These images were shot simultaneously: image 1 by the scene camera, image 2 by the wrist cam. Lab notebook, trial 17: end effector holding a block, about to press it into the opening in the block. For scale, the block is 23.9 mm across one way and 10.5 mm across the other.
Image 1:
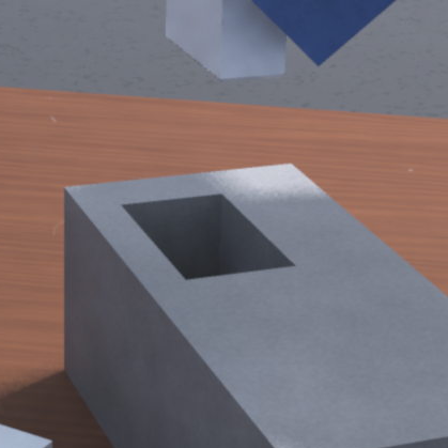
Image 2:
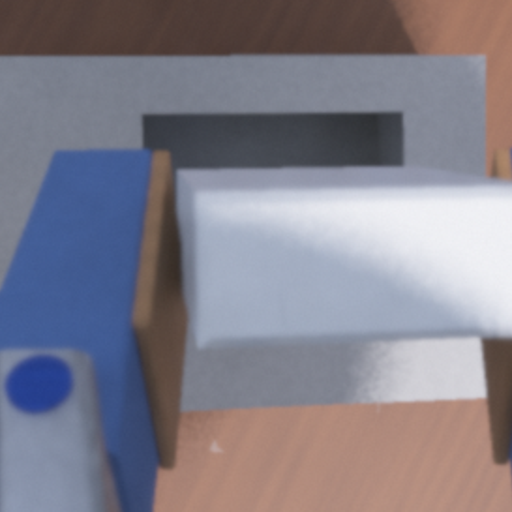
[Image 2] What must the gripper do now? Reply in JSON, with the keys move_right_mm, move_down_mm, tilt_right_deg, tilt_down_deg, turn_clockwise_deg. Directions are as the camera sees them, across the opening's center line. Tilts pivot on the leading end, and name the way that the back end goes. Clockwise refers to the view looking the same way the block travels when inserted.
{"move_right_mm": 0.6, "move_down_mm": -1.7, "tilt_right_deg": 0, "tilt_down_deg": 0, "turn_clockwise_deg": 0}
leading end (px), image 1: [222, 59]
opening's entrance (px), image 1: [204, 234]
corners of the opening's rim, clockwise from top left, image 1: [120, 204], [221, 193], [295, 265], [185, 279]
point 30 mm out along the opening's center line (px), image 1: [211, 56]
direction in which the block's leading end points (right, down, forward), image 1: [-0.04, 0.92, 0.40]
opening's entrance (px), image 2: [275, 188]
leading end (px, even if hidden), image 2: [299, 220]
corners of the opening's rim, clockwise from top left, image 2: [141, 113], [403, 111], [404, 260], [144, 267]
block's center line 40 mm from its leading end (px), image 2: [372, 265]
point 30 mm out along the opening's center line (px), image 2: [306, 203]
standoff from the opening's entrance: 29.7 mm
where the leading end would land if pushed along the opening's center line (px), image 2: [270, 202]
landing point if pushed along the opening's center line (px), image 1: [216, 234]
